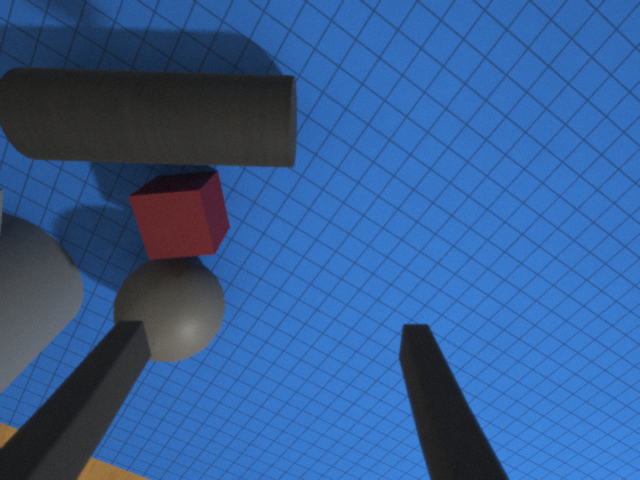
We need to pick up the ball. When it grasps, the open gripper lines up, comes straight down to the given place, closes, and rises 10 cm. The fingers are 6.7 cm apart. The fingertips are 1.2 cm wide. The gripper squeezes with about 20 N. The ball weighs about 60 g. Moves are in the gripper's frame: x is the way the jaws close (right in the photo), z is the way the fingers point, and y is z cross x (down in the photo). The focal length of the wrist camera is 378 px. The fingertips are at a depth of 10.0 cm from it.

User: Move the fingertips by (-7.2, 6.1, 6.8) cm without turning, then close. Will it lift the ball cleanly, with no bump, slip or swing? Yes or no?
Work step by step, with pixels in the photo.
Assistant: Open fingertips: (85, 342) and (219, 343)
Their height above the table: 5.5 cm
Way in: clear.
The fingers overlap it by 0.3 cm from their tips.
They meet a corner or a slope.
That's too steep for friction to hold.
Answer: No

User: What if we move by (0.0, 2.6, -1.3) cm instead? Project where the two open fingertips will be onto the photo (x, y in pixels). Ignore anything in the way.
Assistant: (145, 451) and (400, 454)

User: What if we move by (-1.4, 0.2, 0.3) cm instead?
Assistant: (103, 336) and (346, 339)
